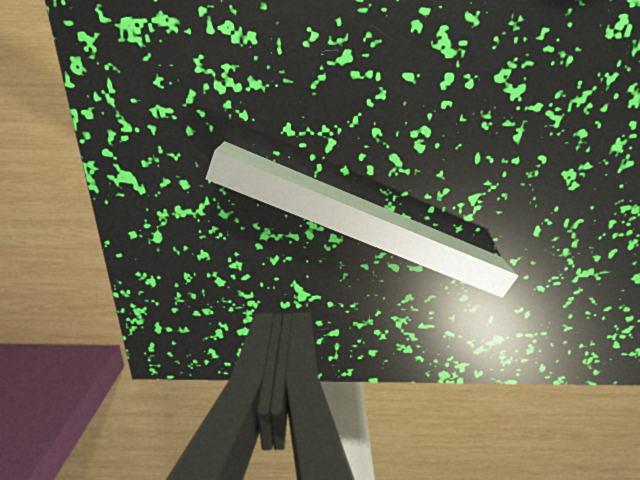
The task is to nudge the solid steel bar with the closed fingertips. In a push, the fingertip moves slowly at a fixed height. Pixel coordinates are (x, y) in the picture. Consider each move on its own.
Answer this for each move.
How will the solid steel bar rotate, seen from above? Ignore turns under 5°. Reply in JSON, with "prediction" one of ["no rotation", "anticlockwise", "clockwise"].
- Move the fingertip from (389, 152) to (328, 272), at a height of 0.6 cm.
{"prediction": "anticlockwise"}
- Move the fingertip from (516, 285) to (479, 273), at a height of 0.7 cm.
{"prediction": "no rotation"}
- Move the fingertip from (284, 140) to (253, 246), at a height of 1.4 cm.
{"prediction": "anticlockwise"}
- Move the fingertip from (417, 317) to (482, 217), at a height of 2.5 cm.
{"prediction": "anticlockwise"}
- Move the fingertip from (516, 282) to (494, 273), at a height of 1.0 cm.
{"prediction": "no rotation"}
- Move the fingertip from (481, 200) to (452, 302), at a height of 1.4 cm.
{"prediction": "clockwise"}
